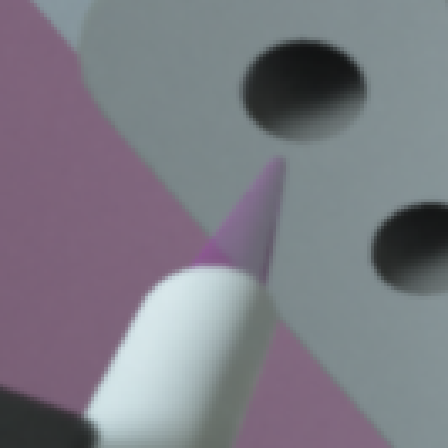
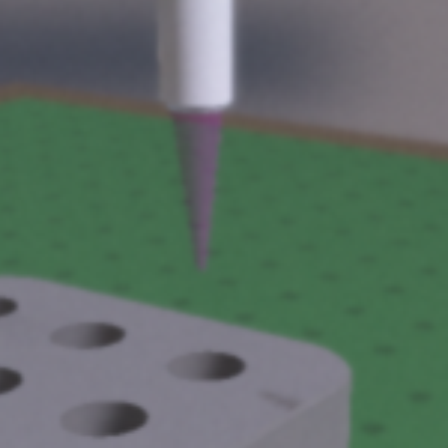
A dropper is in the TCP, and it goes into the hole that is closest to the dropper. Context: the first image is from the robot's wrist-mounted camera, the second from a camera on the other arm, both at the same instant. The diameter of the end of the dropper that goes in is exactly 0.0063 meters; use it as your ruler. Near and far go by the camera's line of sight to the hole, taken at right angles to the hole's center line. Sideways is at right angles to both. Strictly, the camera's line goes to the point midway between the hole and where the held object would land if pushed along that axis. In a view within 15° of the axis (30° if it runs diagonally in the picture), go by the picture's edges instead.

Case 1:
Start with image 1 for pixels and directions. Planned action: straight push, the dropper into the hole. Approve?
Yes. It's lined up and straight, so slide it straight in.
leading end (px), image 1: [278, 162]
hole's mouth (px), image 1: [304, 91]
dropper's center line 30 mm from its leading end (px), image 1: [172, 404]
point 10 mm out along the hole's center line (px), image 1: [280, 145]
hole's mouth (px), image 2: [206, 366]
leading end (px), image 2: [200, 269]
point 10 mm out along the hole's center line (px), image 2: [204, 295]
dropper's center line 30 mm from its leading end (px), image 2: [194, 25]
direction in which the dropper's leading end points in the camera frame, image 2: [-0.01, 0.89, 0.45]
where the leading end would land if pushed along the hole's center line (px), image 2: [203, 368]
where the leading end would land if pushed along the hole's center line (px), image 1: [312, 86]
